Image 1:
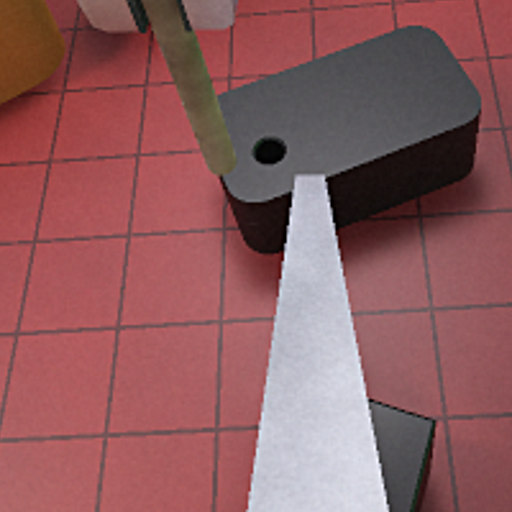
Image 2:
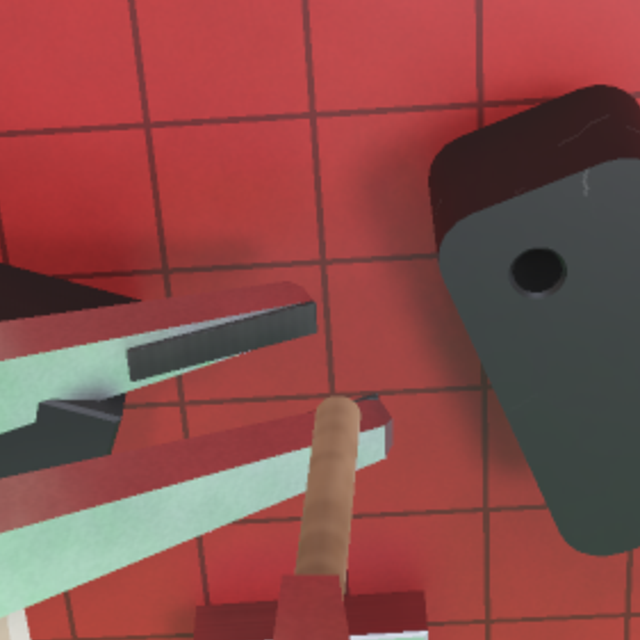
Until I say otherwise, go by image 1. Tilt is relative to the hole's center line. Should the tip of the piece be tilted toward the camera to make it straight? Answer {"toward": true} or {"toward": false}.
{"toward": true}
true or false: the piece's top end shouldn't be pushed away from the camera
false
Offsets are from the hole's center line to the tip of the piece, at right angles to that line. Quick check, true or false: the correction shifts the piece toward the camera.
False
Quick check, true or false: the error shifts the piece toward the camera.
True
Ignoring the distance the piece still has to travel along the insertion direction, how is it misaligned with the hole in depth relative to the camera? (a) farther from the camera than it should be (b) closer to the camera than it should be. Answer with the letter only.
b
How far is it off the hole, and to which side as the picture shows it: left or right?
9.5 mm to the left
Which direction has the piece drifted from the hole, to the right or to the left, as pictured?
It has drifted to the left.
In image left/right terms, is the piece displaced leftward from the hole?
Yes
